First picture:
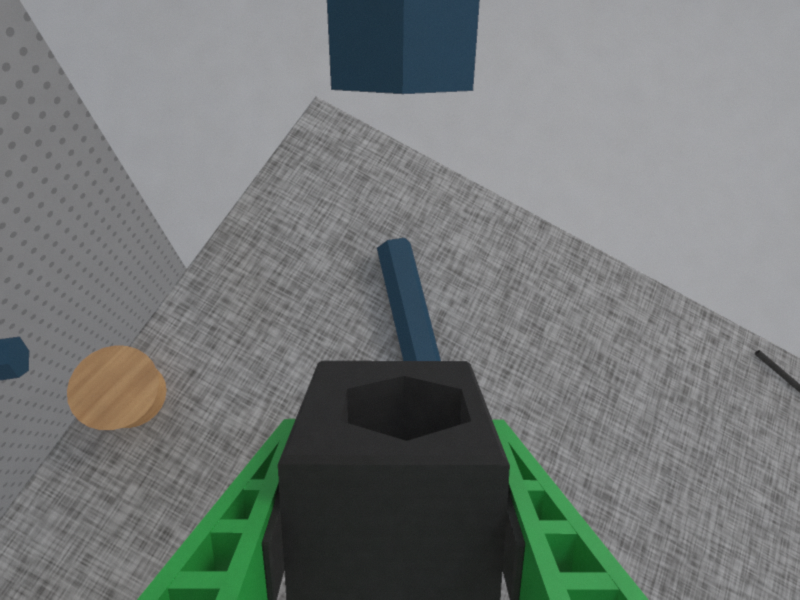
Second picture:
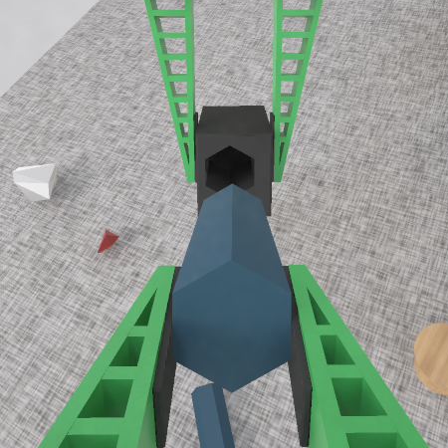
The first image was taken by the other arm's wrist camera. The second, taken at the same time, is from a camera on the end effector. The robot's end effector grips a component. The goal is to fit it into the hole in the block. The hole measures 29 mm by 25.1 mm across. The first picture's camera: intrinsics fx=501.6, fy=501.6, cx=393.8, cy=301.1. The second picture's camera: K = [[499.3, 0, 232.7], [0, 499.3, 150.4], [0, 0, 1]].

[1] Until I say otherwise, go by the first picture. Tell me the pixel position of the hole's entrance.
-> (405, 403)
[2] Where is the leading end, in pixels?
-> (401, 87)
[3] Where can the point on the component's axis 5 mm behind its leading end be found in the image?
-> (402, 54)
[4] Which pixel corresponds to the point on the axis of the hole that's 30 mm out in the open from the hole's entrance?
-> (406, 259)
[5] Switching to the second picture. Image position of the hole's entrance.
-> (229, 172)
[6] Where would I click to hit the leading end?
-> (232, 216)
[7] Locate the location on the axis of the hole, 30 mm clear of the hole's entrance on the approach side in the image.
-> (229, 194)
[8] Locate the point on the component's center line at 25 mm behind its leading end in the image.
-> (232, 231)
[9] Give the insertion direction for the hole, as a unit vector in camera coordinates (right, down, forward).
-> [0.00, -0.29, 0.96]
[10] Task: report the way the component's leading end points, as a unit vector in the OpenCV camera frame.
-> [0.00, -0.07, 1.00]
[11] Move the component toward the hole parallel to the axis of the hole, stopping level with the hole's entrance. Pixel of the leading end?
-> (232, 167)
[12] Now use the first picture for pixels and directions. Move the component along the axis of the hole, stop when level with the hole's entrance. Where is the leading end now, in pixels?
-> (399, 410)
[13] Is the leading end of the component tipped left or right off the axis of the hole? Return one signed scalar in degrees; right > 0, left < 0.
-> 0
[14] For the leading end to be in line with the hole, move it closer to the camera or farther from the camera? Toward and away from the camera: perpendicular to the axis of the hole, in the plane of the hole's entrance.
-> farther
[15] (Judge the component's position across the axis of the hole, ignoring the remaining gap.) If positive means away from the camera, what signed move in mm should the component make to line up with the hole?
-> +3 mm
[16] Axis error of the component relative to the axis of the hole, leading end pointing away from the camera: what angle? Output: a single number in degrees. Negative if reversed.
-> 12
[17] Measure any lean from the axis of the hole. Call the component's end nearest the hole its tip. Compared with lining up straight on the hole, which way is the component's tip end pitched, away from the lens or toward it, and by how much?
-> Away from the lens, 12°
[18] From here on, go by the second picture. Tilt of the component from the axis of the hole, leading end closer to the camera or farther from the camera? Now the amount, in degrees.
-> 12 degrees farther
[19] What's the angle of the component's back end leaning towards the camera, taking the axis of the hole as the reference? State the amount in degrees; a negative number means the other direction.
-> 12
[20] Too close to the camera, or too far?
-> Too close.
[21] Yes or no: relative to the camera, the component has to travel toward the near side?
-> No
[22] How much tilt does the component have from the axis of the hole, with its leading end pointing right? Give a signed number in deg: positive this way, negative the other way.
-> 0
